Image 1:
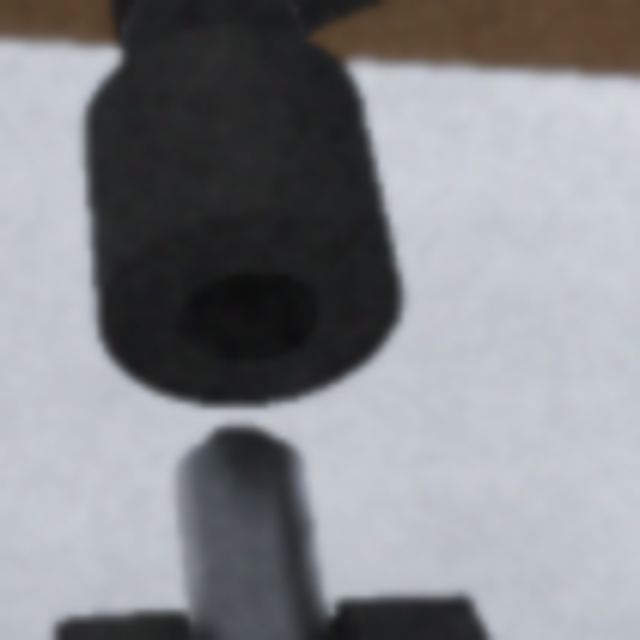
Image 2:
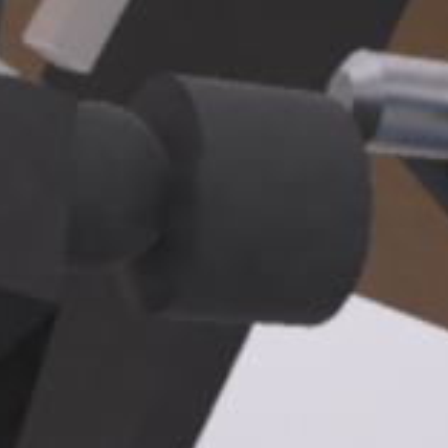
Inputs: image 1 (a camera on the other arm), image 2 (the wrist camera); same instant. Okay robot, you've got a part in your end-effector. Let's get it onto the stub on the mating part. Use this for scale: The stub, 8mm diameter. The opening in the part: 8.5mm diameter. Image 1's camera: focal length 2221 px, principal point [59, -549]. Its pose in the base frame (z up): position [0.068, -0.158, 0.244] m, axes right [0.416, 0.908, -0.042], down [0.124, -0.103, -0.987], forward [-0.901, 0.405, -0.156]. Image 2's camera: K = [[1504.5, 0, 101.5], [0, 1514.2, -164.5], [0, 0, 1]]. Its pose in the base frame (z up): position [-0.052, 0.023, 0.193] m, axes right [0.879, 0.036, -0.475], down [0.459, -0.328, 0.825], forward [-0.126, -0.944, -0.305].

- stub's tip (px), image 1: [235, 444]
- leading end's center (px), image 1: [251, 317]
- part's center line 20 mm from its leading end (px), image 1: [213, 55]
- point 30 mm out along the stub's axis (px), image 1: [185, 59]
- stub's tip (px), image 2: [340, 96]
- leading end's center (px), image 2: [314, 208]
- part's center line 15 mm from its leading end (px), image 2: [144, 191]
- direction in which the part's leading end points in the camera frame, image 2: [0.92, 0.17, 0.35]
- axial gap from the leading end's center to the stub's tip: 0.2 cm
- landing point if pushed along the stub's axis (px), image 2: [336, 210]
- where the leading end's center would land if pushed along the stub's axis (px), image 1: [255, 349]
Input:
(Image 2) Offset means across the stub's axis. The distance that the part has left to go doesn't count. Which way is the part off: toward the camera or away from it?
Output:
Toward the camera, 1 mm.
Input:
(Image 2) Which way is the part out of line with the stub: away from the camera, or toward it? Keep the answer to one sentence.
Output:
It is out of line toward the camera.
